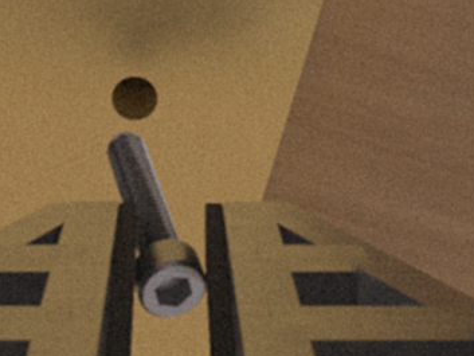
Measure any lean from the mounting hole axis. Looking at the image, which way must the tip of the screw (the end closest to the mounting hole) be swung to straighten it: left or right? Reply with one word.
right
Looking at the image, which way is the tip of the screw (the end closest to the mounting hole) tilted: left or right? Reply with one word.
left
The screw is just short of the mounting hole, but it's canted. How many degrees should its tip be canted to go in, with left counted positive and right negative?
-14°
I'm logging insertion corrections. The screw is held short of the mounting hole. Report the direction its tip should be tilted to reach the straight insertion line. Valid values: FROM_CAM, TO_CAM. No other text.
FROM_CAM
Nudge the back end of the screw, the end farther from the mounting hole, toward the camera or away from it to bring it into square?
Toward the camera
